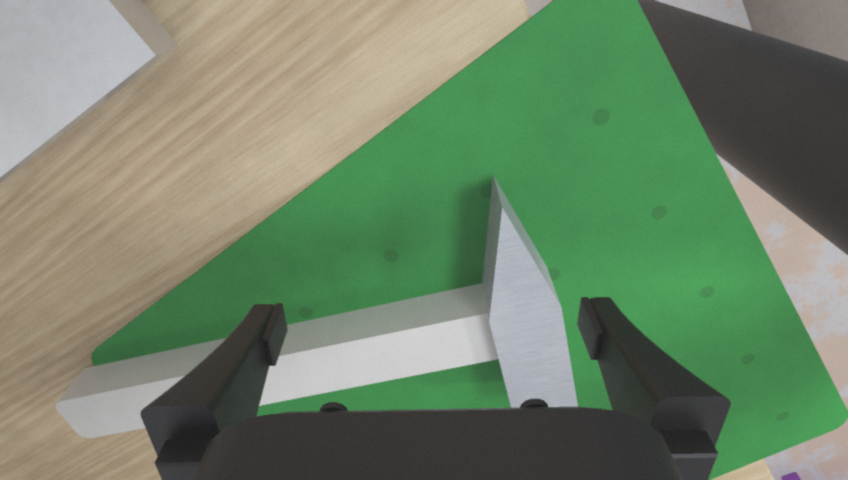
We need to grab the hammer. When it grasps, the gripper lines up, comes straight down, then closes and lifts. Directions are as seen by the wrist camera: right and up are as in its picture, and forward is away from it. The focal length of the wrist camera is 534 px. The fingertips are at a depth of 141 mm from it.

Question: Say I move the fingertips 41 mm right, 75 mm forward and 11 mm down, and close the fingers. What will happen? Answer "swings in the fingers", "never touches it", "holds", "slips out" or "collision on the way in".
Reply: never touches it

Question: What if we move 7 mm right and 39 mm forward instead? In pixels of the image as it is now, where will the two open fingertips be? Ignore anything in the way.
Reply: [336, 298] and [566, 293]

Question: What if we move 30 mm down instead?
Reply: [285, 431] and [578, 426]

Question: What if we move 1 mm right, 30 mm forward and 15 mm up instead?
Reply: [312, 254] and [553, 249]

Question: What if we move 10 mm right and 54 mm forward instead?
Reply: [350, 295] and [562, 290]

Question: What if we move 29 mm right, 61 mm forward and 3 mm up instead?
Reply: [404, 285] and [609, 281]

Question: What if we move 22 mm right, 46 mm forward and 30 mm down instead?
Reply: [383, 383] and [604, 379]

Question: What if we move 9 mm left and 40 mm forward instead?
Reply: [289, 299] and [516, 294]

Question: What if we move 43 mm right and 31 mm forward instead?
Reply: [443, 302] and [683, 297]
